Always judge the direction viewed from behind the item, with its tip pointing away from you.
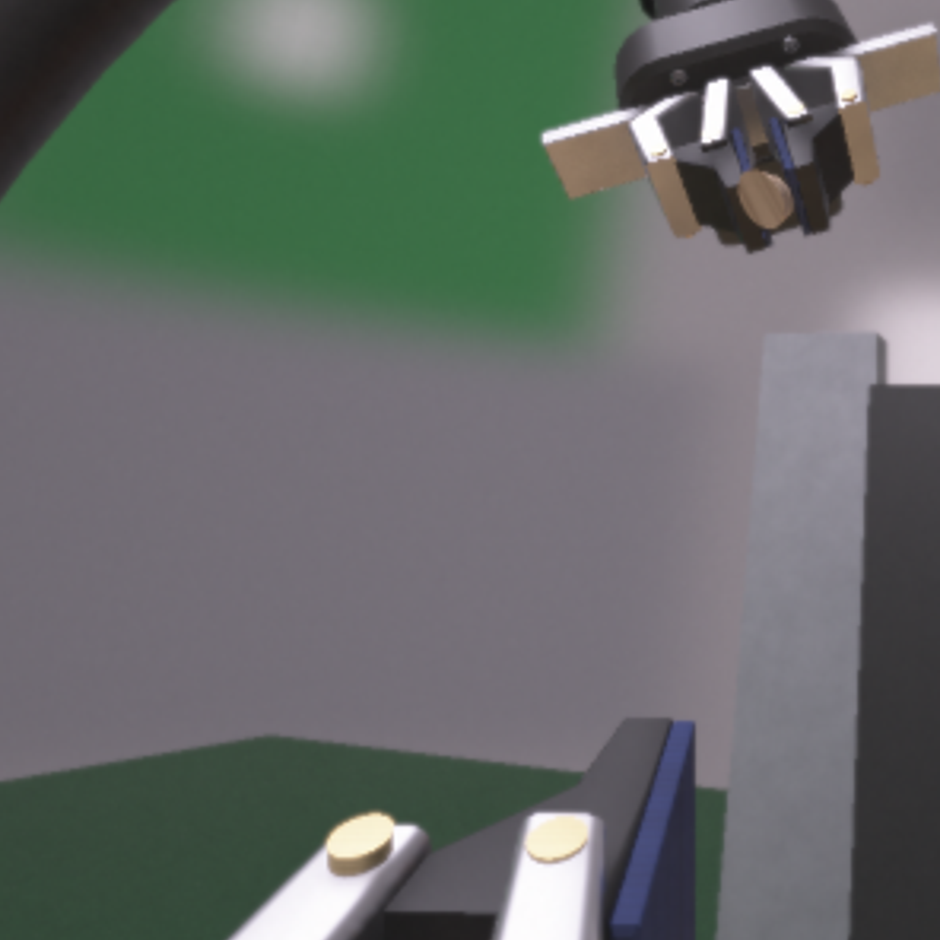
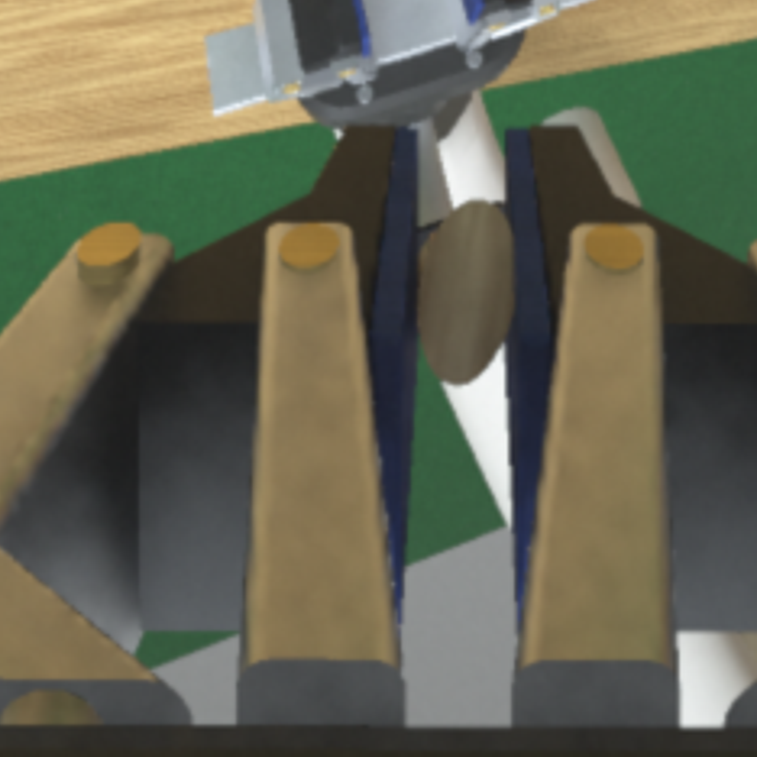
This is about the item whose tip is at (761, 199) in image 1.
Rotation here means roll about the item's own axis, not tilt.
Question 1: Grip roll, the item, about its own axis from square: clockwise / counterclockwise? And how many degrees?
Clockwise, 12.0°
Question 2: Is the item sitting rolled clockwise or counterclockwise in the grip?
Clockwise
